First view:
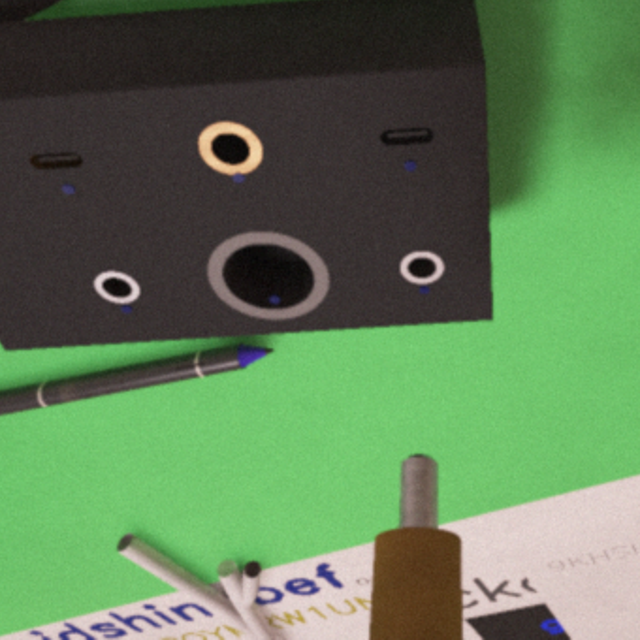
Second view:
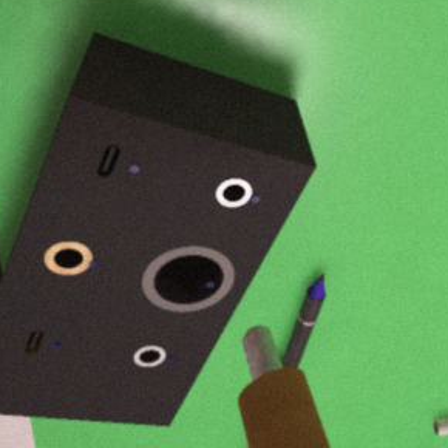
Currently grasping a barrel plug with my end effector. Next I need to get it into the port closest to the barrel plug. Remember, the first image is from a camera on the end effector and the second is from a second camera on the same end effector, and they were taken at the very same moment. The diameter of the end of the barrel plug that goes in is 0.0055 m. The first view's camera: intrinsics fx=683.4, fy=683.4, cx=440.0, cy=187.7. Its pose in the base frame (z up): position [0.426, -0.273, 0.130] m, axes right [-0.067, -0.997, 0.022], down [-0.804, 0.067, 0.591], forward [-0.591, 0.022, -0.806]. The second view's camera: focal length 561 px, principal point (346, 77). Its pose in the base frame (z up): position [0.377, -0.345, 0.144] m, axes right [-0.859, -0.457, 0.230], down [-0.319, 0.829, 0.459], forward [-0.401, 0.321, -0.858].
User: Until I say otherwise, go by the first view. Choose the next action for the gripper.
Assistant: Swing the barrel plug's back end 12 degrees towards the camera, pivoting on its tip. Shift the barrel plug 2 mm towards the camera. Then push it straight in.
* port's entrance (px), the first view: (422, 267)
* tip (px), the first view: (419, 458)
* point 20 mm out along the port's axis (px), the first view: (422, 349)
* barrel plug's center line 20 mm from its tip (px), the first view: (416, 616)
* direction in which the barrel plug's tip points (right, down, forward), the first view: [0.00, -0.74, 0.67]
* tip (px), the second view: (255, 332)
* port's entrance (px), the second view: (234, 193)
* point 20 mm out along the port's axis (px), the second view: (239, 253)
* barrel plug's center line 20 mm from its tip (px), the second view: (288, 443)
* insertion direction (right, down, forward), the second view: [-0.23, -0.46, 0.86]
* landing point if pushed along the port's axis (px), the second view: (240, 196)
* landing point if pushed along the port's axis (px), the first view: (420, 275)
